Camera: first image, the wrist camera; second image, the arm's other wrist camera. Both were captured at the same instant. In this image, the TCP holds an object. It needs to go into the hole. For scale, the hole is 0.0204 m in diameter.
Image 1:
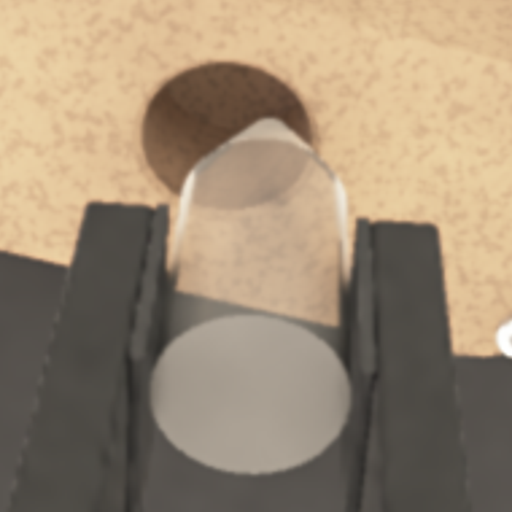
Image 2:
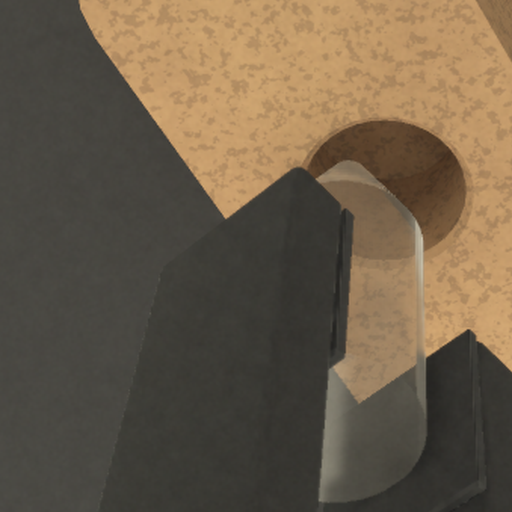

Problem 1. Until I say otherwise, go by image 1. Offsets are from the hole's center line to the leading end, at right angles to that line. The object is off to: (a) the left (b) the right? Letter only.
b
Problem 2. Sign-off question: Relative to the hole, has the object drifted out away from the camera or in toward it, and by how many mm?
In toward the camera, 1.6 mm
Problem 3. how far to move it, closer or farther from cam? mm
farther, 1.6 mm
